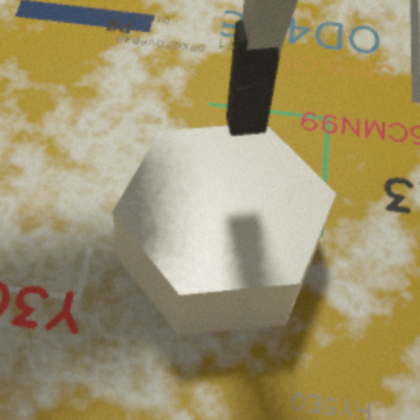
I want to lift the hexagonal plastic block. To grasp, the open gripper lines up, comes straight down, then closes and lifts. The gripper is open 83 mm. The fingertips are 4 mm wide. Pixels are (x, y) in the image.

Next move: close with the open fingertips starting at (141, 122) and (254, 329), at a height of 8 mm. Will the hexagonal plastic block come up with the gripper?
Yes
